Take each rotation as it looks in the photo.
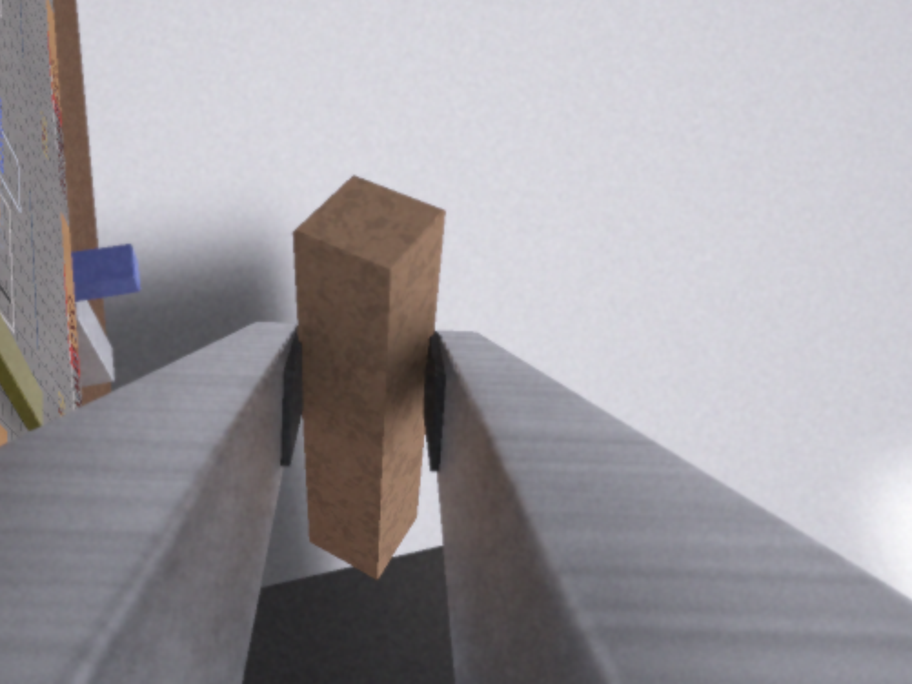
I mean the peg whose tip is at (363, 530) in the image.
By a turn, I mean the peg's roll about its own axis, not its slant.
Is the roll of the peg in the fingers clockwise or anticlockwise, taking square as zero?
clockwise
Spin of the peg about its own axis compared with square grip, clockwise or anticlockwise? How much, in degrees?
29° clockwise
